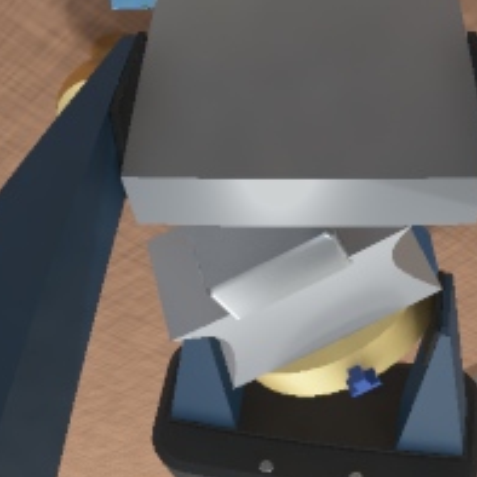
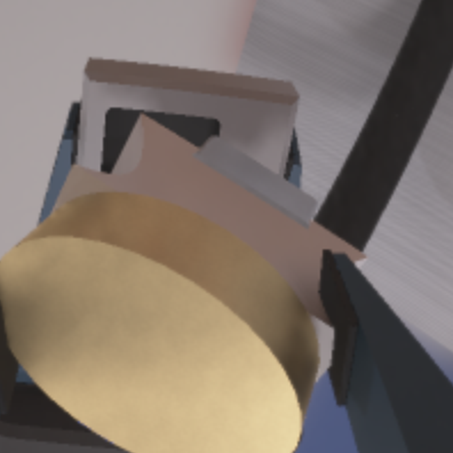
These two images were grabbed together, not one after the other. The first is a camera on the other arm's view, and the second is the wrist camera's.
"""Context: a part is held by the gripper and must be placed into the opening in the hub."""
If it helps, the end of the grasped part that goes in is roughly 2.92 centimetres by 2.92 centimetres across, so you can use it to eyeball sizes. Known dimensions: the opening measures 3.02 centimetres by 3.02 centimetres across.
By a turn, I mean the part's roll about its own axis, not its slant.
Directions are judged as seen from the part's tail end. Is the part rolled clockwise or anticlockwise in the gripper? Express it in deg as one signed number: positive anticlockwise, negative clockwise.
-28
